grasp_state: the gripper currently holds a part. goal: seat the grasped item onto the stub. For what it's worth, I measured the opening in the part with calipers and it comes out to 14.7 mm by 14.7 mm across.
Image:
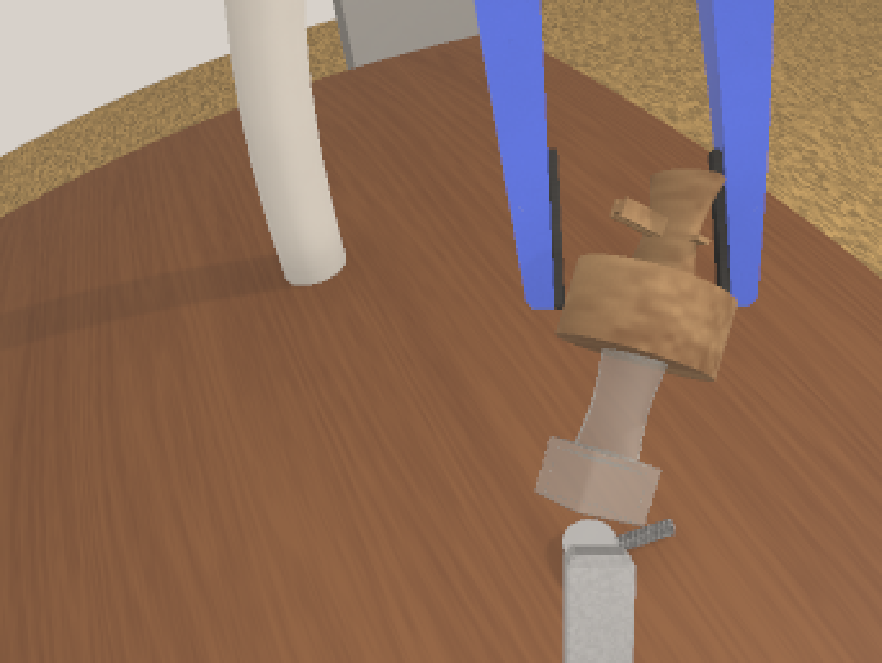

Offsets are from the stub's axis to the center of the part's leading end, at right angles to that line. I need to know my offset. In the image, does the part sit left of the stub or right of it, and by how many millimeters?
Left of it, 2.1 mm
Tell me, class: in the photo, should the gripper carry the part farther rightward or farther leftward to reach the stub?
It should carry it farther rightward.
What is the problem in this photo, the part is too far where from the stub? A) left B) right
A
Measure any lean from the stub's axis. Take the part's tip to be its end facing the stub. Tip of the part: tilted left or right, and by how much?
Left by 16.4°
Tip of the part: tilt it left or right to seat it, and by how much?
Right by 16.4°
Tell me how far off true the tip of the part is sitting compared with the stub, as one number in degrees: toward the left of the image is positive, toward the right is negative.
16.4°
